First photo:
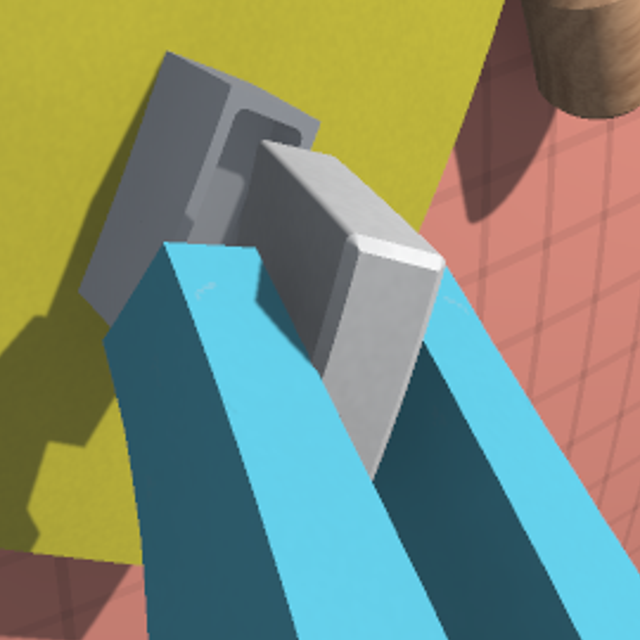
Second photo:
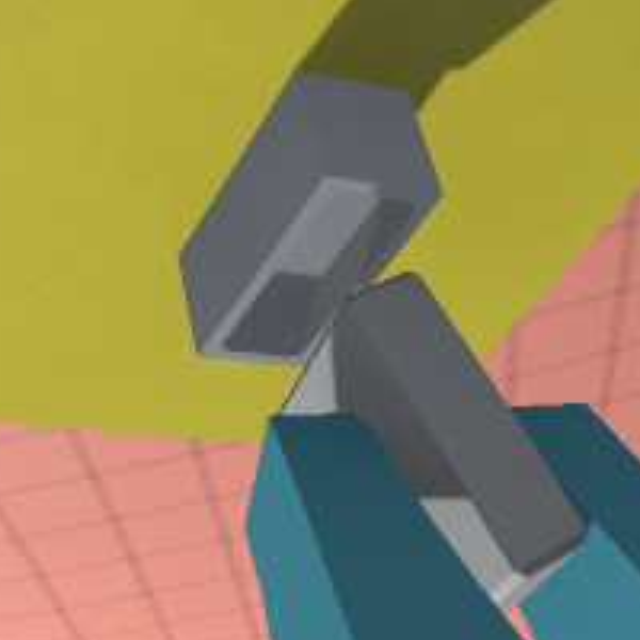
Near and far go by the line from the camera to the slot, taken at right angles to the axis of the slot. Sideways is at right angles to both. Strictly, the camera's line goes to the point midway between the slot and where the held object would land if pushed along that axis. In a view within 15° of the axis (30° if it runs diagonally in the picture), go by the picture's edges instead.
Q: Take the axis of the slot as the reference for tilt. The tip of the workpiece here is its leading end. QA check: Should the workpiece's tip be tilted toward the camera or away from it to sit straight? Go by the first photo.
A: The tip should be tilted 21° toward the camera.
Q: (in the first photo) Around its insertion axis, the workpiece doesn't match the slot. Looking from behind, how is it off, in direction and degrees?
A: Counter-clockwise by 11°
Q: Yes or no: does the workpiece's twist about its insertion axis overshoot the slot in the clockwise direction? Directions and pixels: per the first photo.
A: No
